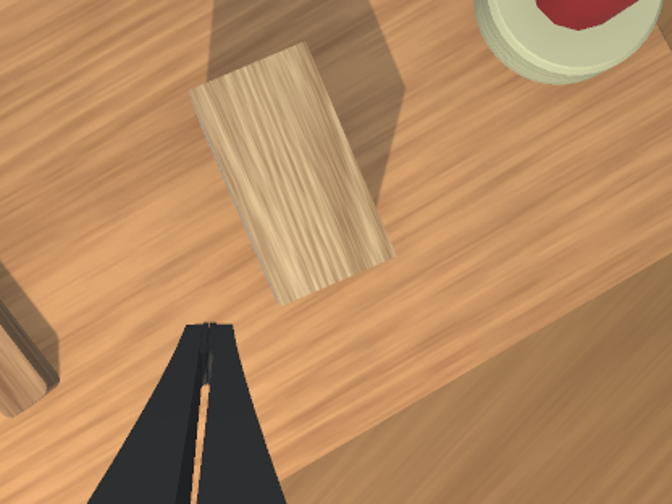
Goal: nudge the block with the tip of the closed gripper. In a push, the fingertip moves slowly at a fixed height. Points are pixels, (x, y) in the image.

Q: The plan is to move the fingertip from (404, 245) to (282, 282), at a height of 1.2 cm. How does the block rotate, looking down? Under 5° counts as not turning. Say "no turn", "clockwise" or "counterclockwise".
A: clockwise
